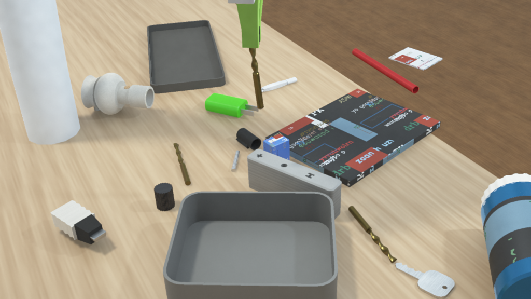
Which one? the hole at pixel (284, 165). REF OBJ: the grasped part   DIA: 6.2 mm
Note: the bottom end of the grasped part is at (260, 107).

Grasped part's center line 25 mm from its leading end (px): (257, 83)
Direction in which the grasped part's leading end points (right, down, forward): [0.12, 0.84, 0.53]
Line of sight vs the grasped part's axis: 62 degrees
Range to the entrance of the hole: 60.2 cm
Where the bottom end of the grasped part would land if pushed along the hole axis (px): (263, 164)
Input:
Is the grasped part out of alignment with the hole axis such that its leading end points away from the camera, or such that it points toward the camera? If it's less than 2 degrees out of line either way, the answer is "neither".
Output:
neither
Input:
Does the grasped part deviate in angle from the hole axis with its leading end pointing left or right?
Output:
Right
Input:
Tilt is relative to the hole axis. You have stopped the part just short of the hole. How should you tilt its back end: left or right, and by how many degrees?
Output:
Right, 5°
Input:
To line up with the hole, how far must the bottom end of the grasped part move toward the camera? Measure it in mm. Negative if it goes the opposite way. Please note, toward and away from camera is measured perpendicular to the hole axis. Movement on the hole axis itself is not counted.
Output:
+2.5
